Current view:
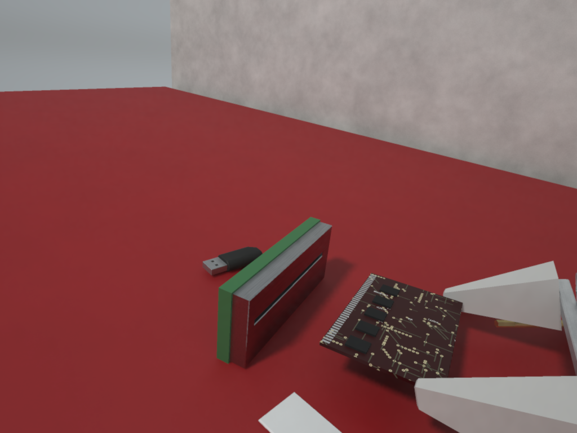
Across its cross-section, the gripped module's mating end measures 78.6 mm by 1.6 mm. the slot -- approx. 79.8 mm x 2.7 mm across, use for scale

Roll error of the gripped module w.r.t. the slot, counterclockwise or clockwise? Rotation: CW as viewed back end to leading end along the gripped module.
clockwise

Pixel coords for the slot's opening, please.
(293, 282)

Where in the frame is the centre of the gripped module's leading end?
(349, 303)

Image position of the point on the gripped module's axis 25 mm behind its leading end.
(396, 320)

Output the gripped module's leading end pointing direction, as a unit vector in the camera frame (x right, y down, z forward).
[-0.88, -0.25, 0.41]

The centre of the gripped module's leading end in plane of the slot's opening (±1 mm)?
no

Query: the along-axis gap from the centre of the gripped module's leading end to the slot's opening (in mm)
31.9

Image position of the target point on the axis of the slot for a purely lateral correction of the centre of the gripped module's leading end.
(348, 303)

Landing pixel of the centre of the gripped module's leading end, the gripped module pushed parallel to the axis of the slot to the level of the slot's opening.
(295, 282)
